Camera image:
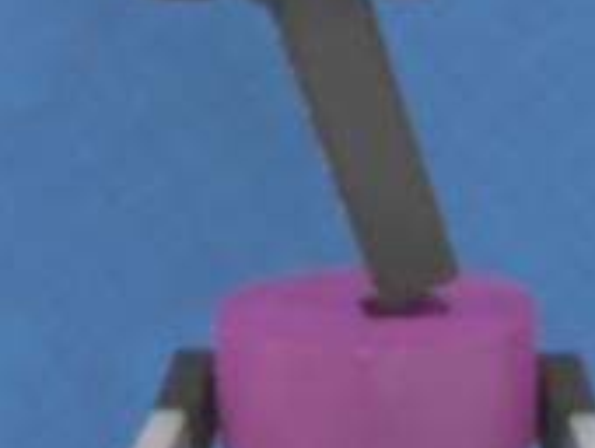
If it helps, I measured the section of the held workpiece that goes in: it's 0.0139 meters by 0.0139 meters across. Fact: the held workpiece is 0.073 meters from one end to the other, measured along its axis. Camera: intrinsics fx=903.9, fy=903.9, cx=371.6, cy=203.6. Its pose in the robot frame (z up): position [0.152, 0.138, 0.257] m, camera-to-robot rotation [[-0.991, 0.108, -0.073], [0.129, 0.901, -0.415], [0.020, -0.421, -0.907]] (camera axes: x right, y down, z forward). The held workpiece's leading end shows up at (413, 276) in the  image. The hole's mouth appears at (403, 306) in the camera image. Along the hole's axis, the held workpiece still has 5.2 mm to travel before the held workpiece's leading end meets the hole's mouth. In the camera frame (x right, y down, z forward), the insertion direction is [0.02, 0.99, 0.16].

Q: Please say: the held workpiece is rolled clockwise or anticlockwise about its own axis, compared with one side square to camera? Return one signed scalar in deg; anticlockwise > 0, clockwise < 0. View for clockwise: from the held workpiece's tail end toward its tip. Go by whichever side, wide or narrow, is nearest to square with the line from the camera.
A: 6
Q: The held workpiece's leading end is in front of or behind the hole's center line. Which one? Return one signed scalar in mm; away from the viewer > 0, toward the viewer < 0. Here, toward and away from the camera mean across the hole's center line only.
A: -1
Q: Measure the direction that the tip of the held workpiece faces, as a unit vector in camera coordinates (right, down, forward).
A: [0.31, 0.88, 0.36]
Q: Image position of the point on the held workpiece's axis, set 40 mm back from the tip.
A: (332, 46)
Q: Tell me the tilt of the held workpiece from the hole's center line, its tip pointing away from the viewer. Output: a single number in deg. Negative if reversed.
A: 14
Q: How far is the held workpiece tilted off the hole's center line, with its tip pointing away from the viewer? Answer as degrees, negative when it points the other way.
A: 14
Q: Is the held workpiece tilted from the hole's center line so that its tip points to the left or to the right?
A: right
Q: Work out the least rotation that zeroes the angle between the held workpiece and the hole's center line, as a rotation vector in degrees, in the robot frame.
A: [11, -11, -15]
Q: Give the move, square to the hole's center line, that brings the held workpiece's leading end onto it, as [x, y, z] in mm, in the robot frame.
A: [1.5, -0.8, -1.0]
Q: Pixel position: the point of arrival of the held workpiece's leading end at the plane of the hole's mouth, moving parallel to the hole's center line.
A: (413, 307)
